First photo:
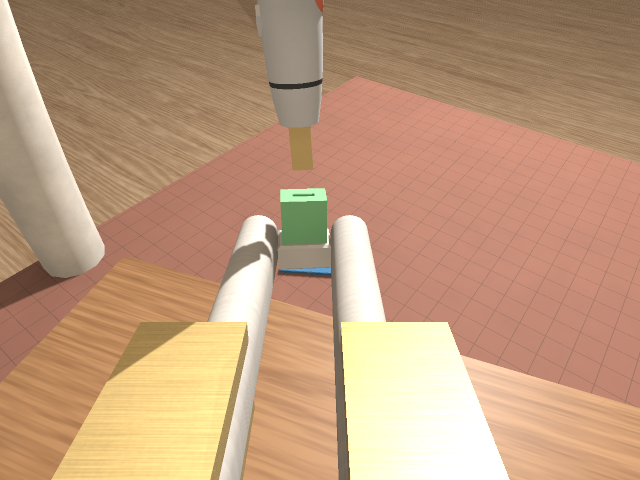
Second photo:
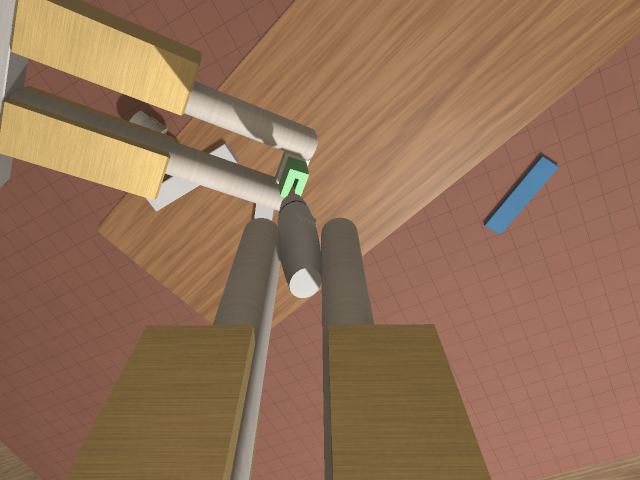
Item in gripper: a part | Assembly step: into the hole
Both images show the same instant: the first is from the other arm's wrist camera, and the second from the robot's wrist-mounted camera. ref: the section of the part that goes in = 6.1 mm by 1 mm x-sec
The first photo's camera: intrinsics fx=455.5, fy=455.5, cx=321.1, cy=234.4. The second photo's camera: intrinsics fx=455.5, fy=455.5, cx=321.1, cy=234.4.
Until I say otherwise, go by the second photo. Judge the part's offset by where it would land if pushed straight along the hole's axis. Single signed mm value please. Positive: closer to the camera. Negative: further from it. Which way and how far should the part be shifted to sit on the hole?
-1.3

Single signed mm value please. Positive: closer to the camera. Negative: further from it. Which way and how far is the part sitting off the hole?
1.3

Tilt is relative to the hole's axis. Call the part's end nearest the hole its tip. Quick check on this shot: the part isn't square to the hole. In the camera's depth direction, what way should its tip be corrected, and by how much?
Toward the camera, 3°

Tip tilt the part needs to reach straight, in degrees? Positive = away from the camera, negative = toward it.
-3°

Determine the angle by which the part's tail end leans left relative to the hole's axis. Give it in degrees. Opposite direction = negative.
-1

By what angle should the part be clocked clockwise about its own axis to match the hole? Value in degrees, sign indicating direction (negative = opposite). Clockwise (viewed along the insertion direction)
-5

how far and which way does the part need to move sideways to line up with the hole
2.4 mm right

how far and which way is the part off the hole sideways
2.4 mm left

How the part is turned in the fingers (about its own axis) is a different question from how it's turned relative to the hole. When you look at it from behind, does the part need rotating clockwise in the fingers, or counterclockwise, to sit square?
counterclockwise
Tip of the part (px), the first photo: (302, 169)
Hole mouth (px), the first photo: (303, 194)
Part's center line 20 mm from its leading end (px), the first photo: (297, 101)
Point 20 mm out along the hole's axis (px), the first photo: (302, 131)
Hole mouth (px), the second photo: (294, 185)
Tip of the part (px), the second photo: (290, 192)
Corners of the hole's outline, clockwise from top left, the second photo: (295, 178), (298, 179), (293, 192), (290, 191)
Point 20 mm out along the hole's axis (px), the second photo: (297, 205)
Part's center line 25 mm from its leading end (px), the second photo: (294, 217)
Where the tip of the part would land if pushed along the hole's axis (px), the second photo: (288, 183)
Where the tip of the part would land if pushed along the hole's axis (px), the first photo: (303, 198)

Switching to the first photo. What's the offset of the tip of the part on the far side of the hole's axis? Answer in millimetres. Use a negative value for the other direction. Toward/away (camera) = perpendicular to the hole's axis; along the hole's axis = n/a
-2.7

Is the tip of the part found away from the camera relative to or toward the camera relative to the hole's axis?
Toward
